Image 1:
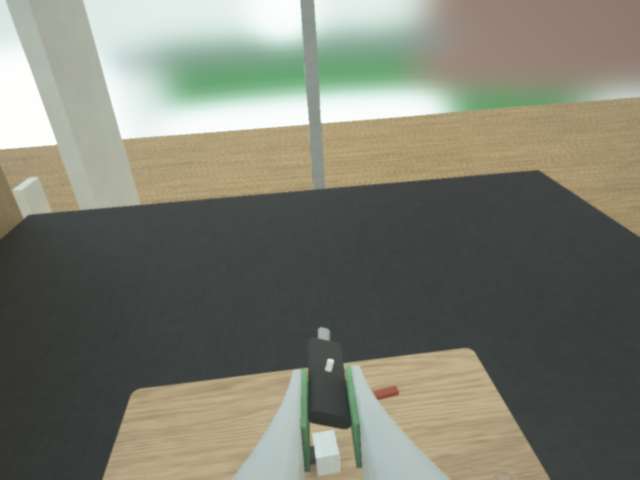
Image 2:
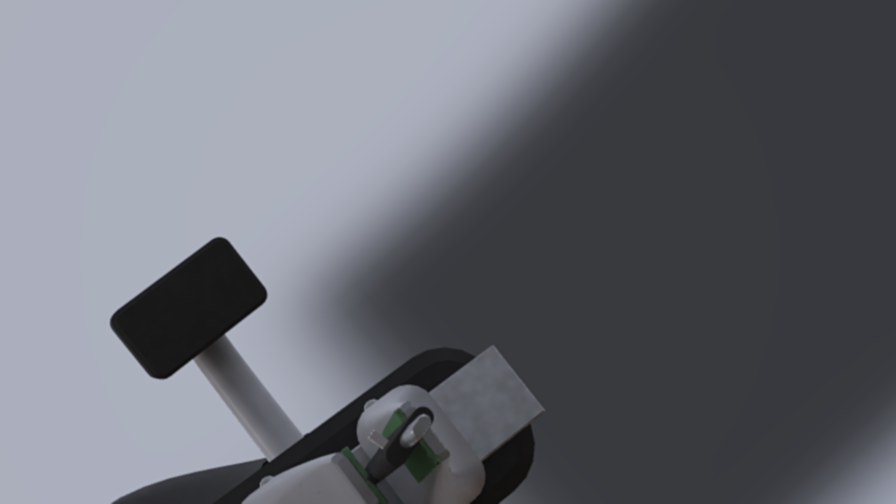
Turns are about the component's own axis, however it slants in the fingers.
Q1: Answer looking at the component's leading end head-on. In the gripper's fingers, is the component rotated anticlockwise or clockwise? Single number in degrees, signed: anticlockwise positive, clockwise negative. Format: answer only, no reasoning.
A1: +17
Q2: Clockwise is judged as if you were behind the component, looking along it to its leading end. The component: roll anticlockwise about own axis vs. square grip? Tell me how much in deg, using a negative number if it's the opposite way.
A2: -17
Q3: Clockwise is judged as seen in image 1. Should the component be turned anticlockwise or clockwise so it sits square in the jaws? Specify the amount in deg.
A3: 17 degrees anticlockwise
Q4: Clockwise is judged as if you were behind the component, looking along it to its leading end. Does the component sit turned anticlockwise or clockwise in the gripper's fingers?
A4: Clockwise
